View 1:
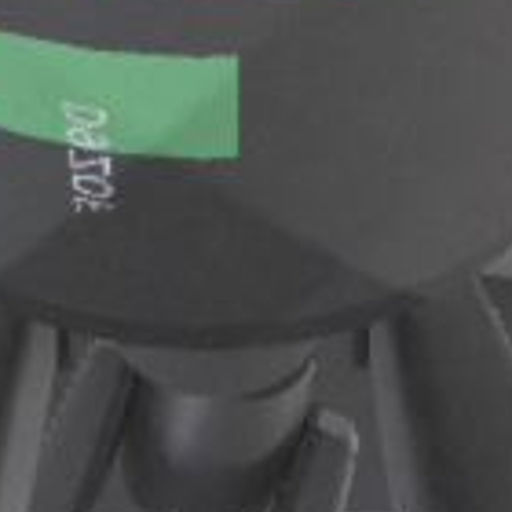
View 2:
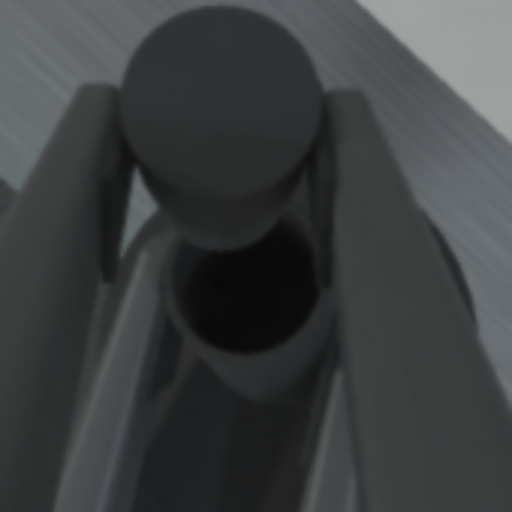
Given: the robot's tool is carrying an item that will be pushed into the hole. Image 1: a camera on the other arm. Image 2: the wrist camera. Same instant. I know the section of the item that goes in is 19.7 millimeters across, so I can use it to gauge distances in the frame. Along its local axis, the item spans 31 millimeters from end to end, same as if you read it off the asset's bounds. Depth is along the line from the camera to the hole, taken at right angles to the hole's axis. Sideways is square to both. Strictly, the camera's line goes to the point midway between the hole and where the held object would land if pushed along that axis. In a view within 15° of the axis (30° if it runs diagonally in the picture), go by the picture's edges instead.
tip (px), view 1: (244, 330)
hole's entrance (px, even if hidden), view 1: (216, 293)
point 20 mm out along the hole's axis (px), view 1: (218, 397)
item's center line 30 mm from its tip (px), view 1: (204, 454)
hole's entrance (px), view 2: (246, 274)
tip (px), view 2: (221, 184)
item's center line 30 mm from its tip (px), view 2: (220, 100)
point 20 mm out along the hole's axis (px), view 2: (221, 232)
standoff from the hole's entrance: 17 mm
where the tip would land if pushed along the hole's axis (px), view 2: (242, 223)
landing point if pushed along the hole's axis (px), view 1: (244, 240)
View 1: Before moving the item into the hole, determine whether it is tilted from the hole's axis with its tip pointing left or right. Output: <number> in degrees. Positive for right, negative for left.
9.2
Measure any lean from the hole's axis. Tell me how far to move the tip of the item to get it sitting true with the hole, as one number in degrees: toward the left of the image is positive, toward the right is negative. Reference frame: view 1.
9.2°
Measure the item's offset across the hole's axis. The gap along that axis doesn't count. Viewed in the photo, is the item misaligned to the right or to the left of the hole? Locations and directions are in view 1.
Right
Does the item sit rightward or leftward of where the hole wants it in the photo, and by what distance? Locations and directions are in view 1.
Rightward, 3 mm
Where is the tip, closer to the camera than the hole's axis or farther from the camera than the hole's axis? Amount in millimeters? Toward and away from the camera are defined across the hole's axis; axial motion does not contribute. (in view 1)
farther, 6 mm
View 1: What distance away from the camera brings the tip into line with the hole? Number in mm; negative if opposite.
-6
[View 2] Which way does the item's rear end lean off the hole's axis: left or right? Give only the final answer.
right
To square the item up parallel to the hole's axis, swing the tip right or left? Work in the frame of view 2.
right
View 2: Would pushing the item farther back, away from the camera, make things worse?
Yes
